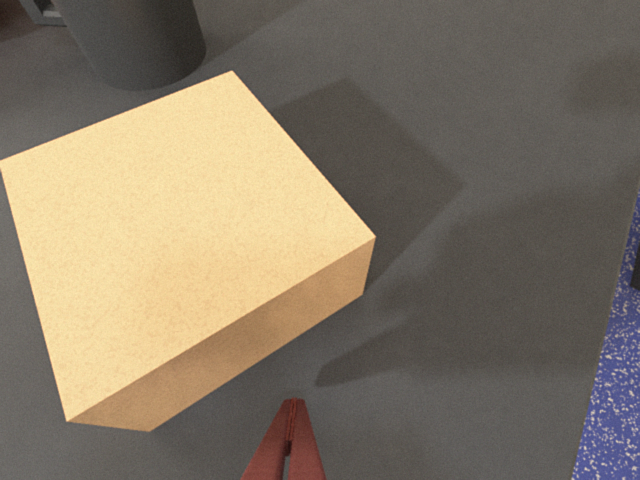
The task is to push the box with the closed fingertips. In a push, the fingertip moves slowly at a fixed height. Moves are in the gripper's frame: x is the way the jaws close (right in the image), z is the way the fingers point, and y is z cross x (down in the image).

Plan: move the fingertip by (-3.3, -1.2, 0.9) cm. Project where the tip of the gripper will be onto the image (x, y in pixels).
(201, 359)

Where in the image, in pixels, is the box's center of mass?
(194, 233)

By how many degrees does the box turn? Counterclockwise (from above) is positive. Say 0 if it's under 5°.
-9

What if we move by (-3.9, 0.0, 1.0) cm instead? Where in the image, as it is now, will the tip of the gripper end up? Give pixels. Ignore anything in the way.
(189, 389)

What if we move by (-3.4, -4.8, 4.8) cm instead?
(222, 243)
